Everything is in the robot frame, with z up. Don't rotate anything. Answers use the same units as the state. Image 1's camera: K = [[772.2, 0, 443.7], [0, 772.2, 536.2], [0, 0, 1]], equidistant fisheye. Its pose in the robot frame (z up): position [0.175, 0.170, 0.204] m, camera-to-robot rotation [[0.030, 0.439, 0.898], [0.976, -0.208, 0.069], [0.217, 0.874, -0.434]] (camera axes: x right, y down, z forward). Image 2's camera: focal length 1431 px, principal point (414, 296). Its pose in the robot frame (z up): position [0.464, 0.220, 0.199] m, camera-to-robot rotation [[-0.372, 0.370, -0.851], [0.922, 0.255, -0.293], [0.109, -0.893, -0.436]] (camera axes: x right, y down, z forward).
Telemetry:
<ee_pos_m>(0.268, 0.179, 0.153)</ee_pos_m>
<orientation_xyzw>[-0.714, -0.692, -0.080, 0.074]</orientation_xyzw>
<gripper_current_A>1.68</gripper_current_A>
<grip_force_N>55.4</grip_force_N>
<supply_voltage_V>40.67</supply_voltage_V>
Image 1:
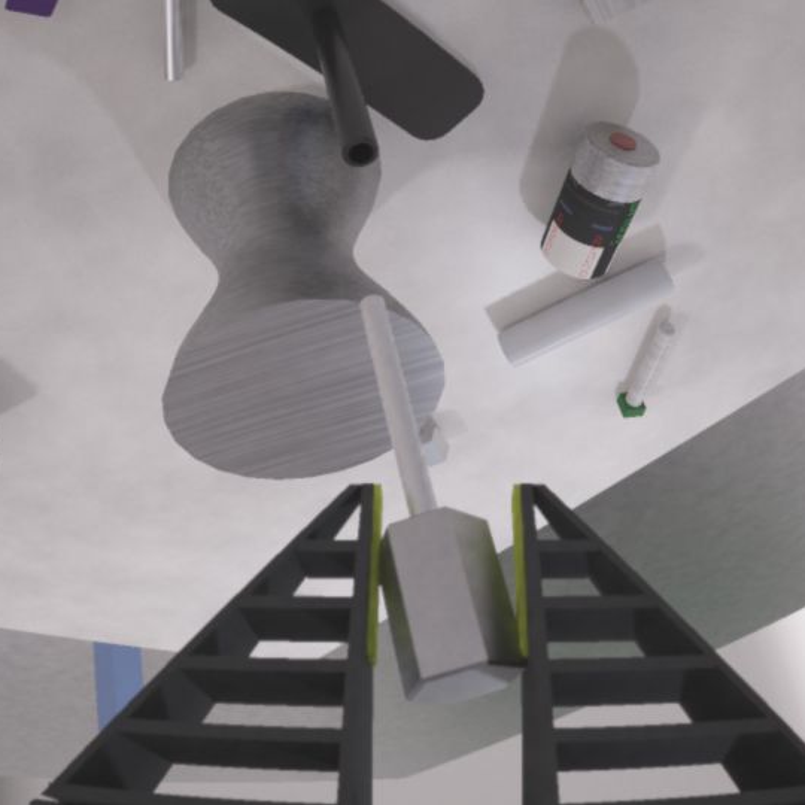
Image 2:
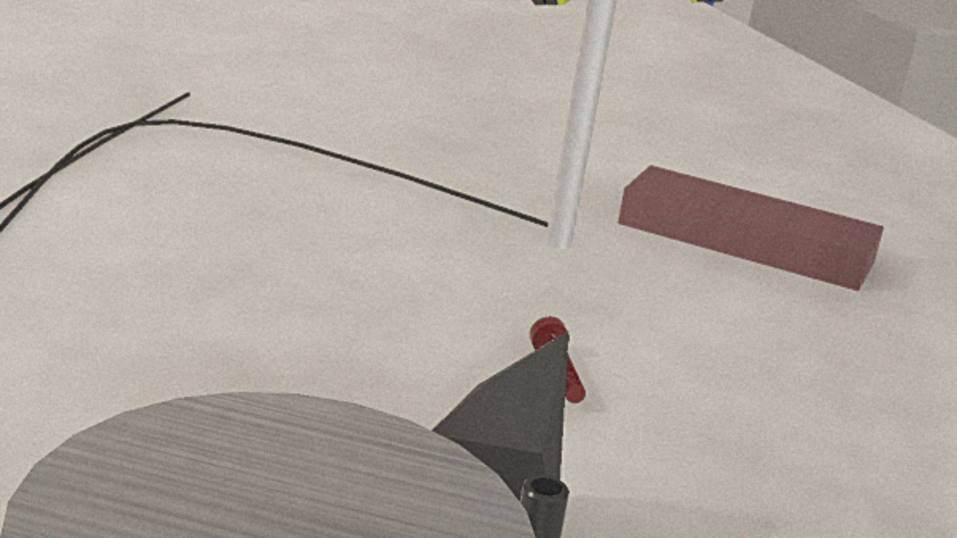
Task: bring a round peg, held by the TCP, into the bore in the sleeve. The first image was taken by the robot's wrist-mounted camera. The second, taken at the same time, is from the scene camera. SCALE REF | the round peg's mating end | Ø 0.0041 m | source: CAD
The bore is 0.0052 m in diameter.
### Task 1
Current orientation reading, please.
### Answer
[-0.714, -0.692, -0.080, 0.074]
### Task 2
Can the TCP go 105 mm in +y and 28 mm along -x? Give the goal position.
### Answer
(0.240, 0.284, 0.153)
